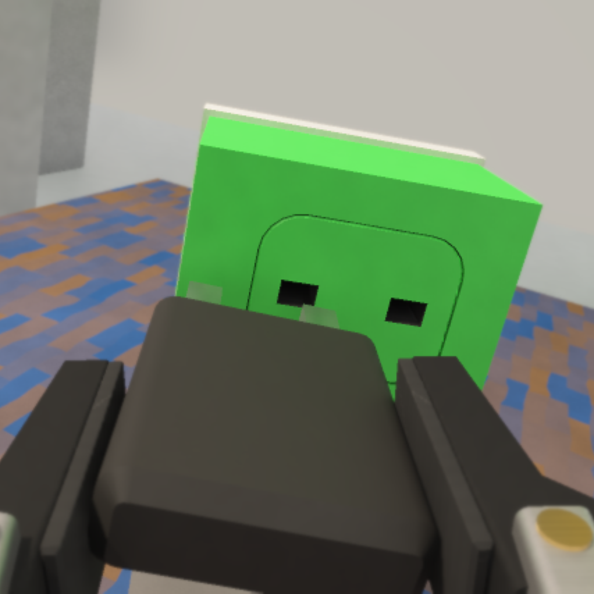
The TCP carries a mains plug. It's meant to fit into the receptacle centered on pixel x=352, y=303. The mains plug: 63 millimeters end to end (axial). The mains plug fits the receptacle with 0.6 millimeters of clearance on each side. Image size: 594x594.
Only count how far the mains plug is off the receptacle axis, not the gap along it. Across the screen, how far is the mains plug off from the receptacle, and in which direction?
17.3 mm to the left
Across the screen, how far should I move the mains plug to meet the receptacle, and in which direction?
17.3 mm to the right
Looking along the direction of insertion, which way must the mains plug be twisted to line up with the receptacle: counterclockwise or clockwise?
counterclockwise
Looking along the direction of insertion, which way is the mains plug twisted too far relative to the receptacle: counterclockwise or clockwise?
clockwise
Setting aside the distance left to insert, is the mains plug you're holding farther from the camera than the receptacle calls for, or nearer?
Nearer
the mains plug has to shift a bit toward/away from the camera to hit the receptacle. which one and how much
away, 5.6 mm
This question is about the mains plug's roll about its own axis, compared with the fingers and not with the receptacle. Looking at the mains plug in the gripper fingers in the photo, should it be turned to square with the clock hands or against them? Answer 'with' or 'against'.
against
